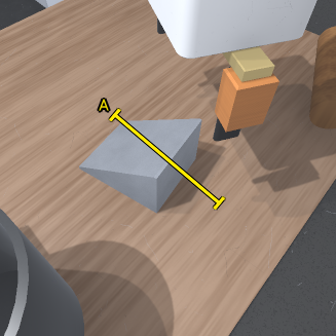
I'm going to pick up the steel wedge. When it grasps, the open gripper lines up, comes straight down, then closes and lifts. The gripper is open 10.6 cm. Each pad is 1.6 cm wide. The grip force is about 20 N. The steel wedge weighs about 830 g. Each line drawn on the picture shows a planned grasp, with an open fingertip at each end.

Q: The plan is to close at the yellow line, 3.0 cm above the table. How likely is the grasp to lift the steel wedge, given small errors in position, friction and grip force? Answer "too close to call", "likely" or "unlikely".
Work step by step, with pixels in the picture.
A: Open fingertips: (114, 114) and (219, 203)
Way in: clear.
The fingers overlap it by 1.6 cm from their tips.
They meet a corner or a slope.
That's too steep for friction to hold.
Answer: unlikely
